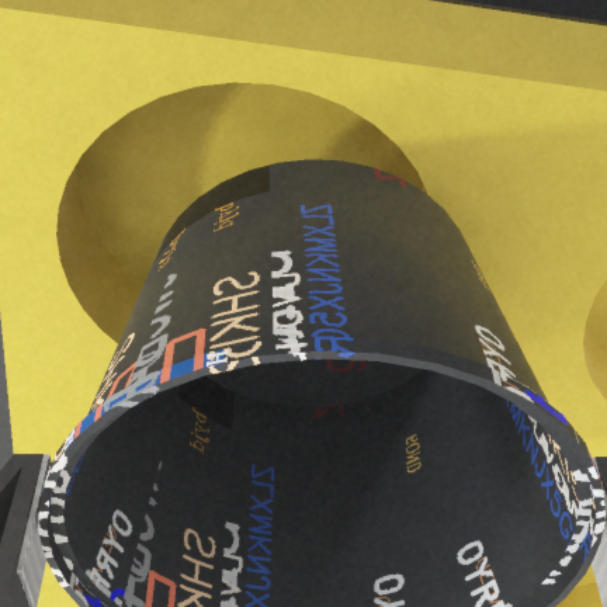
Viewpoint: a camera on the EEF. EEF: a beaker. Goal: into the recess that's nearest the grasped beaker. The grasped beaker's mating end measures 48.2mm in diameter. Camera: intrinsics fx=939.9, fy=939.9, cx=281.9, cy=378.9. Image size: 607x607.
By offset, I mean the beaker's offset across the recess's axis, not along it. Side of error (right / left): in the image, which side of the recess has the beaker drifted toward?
Right
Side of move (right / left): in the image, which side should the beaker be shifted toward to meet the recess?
Left
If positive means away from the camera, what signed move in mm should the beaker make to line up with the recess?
-6 mm
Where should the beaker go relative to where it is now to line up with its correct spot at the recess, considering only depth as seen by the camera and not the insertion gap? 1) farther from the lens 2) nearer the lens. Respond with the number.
2
